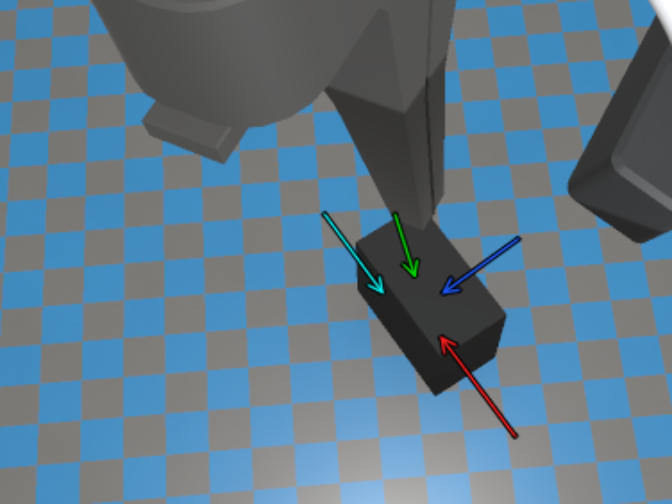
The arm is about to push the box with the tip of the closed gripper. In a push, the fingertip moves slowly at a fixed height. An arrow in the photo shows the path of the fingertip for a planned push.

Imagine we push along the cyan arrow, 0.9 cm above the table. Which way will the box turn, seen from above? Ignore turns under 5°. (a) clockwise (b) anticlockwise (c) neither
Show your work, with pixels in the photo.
The push goes from (324, 214) to (382, 292).
In the photo, it goes mostly down.
The center of mass is at (427, 301). Projected to the push's height, it's at (426, 316).
The push's line passes left of the center of mass.
Pushing down, left of the center of mass, turns it counterclockwise.
Answer: b
